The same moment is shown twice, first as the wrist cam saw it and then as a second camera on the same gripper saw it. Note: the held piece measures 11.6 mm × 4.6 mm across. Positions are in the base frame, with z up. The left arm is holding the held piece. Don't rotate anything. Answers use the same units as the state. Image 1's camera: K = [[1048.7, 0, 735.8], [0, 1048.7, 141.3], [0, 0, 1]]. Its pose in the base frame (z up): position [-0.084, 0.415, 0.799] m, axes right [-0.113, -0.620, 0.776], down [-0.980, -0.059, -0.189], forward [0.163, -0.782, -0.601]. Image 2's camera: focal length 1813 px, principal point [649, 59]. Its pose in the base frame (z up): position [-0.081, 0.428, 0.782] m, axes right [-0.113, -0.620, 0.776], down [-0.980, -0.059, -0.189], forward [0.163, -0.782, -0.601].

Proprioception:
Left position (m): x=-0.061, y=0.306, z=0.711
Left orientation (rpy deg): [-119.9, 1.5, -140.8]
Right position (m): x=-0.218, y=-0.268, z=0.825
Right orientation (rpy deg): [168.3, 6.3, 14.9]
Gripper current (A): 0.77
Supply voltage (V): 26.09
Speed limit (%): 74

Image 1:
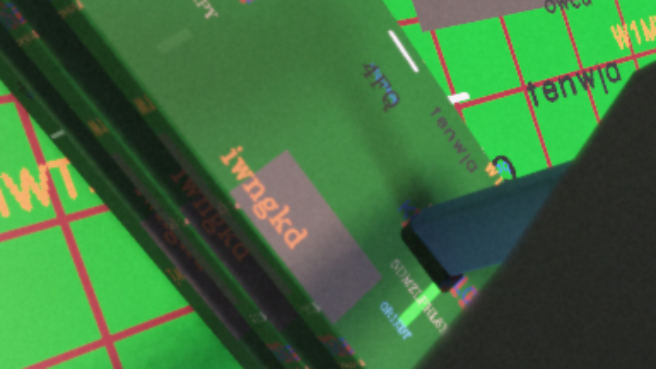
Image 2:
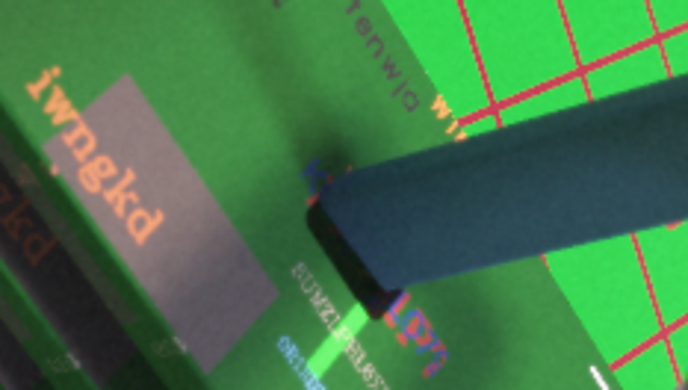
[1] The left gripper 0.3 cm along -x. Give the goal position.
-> x=-0.064, y=0.306, z=0.711
